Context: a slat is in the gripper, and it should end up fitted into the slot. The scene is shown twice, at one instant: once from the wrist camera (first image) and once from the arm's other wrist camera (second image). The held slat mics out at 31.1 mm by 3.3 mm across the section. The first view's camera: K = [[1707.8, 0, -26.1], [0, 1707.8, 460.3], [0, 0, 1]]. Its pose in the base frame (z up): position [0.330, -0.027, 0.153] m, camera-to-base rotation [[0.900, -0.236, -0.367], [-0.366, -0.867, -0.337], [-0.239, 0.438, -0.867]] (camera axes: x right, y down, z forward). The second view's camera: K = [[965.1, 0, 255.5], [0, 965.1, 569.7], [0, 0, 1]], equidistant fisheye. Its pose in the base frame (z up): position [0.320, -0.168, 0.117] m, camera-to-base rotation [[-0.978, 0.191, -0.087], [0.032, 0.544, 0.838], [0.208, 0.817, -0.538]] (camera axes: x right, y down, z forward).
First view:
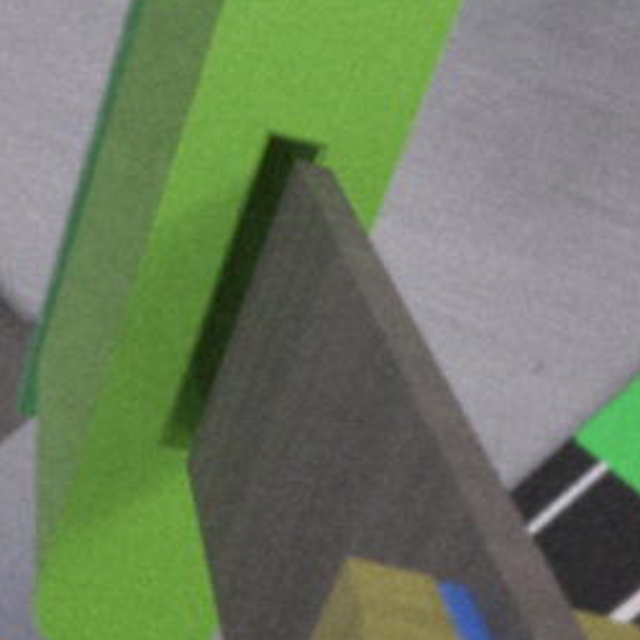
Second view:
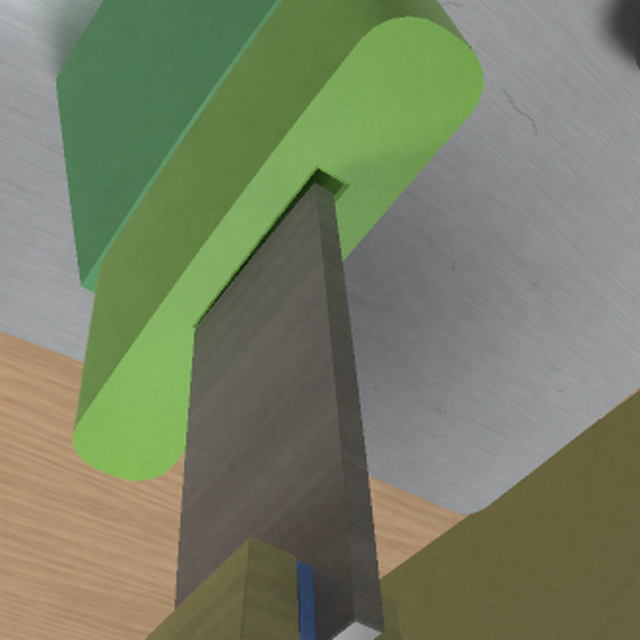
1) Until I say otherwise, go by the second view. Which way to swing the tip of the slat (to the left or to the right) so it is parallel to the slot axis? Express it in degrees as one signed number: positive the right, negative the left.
-2
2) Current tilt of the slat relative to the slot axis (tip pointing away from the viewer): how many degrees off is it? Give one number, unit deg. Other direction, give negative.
-1
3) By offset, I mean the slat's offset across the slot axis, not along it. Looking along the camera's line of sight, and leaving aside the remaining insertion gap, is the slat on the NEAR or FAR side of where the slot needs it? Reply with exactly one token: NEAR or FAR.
NEAR
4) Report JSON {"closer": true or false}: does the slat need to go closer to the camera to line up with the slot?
{"closer": false}
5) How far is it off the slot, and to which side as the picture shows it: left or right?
1 mm to the left
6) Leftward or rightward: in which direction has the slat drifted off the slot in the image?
Leftward
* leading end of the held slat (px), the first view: [254, 321]
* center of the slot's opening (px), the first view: [237, 306]
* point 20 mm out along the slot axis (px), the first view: [260, 407]
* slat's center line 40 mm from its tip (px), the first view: [331, 548]
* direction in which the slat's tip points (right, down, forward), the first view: [0.01, -0.47, 0.88]
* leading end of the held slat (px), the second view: [260, 263]
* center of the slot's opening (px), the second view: [267, 257]
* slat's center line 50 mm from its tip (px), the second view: [262, 513]
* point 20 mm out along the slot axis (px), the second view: [274, 335]
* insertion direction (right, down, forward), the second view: [-0.04, -0.76, 0.64]
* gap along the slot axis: 3 mm
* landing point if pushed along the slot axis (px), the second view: [259, 254]
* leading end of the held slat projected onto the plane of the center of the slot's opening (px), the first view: [251, 309]
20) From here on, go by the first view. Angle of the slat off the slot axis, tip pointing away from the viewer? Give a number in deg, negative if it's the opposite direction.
1
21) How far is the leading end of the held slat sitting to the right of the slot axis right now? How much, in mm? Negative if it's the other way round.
1
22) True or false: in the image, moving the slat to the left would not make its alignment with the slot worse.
True
